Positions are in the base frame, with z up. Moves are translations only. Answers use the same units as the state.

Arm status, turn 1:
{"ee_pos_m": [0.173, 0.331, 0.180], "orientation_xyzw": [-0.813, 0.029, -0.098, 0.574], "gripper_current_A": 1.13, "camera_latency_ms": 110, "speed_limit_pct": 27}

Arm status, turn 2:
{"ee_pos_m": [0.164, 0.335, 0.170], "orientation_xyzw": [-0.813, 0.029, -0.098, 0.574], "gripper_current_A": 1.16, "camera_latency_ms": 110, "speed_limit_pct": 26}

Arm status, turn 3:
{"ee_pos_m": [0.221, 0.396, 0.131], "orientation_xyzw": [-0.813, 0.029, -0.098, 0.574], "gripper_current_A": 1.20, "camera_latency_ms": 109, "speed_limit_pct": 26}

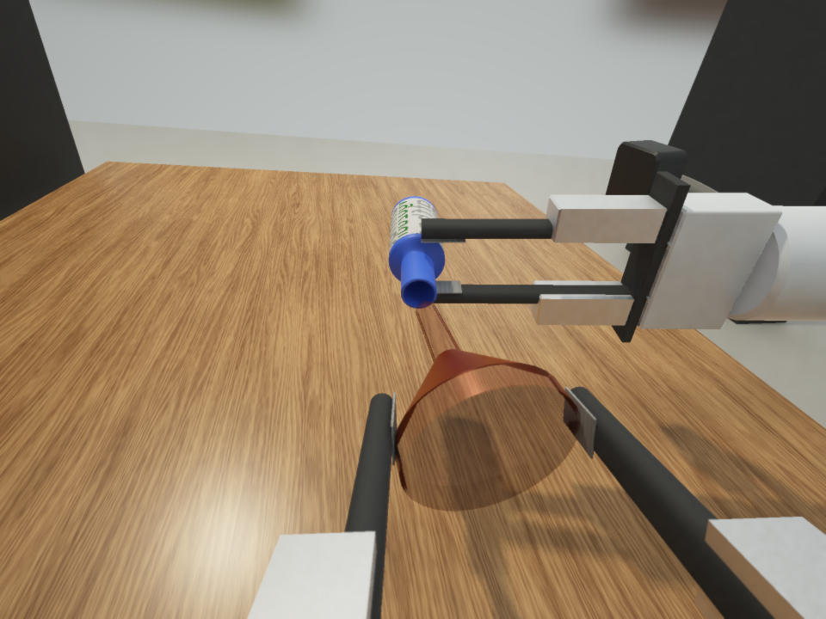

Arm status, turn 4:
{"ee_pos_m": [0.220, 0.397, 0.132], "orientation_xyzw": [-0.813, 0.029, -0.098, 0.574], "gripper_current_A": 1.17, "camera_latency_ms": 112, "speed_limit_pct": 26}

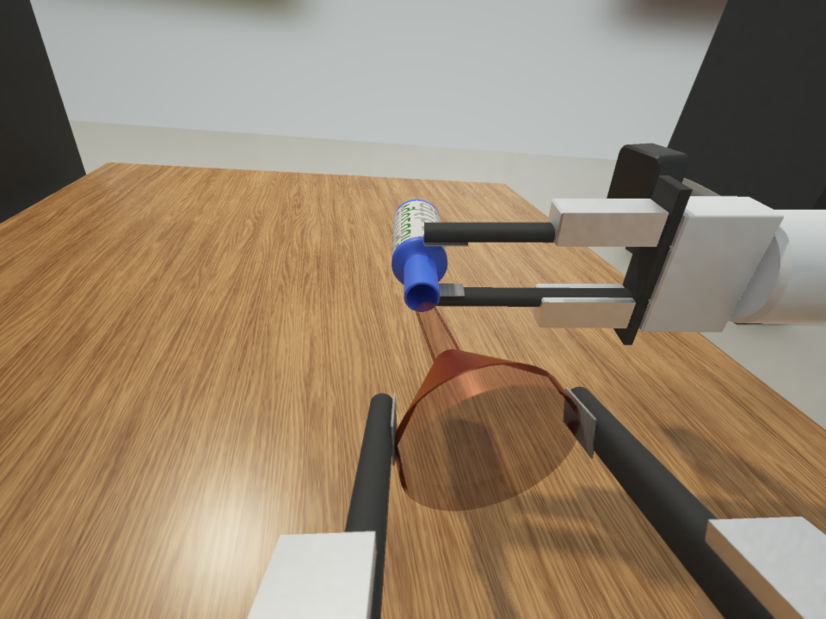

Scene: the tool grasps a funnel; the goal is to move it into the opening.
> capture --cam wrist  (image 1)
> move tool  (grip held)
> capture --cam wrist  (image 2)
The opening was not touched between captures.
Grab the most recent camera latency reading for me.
112 ms
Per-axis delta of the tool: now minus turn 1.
[0.047, 0.066, -0.048]
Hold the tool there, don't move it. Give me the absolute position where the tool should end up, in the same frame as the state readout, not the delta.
[0.220, 0.397, 0.132]
